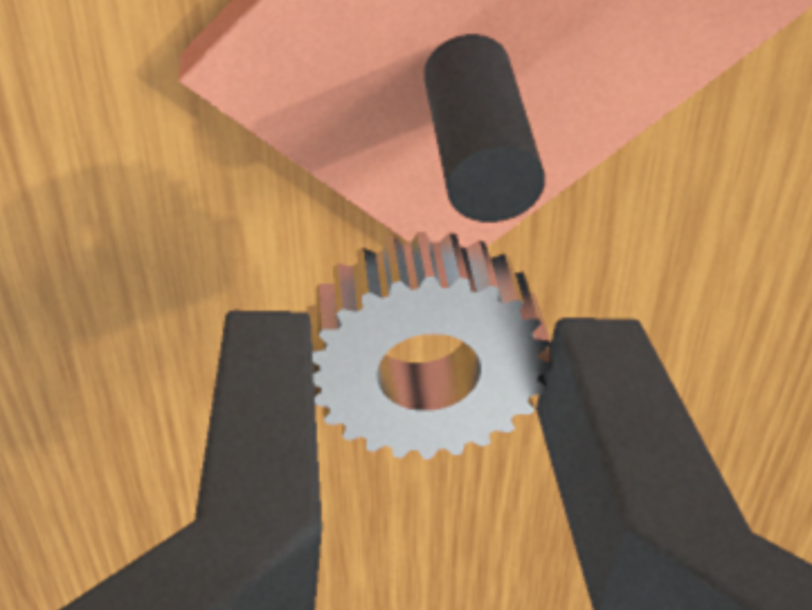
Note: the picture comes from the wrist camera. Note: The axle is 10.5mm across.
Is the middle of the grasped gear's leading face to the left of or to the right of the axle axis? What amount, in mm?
10.8 mm left
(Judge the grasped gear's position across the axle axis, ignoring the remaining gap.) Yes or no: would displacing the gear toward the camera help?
Yes
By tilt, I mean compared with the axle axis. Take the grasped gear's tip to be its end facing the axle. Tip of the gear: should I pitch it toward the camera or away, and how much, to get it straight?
Toward, 5.7°
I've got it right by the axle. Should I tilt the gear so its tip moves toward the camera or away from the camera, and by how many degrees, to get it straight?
Tip toward the camera, 5.7°
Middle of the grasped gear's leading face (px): x=420, y=325
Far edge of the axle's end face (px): x=501, y=221
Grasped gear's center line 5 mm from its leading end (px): x=425, y=356
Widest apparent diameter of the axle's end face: 100 px
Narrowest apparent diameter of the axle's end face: 74 px
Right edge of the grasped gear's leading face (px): x=524, y=305
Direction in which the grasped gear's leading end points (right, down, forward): [0.02, -0.58, 0.82]
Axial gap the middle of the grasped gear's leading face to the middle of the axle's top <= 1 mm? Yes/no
No
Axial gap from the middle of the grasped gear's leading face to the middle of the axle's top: 8.1 mm
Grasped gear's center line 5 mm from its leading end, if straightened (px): x=425, y=359
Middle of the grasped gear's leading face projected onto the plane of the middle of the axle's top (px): x=412, y=274
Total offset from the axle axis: 15.3 mm
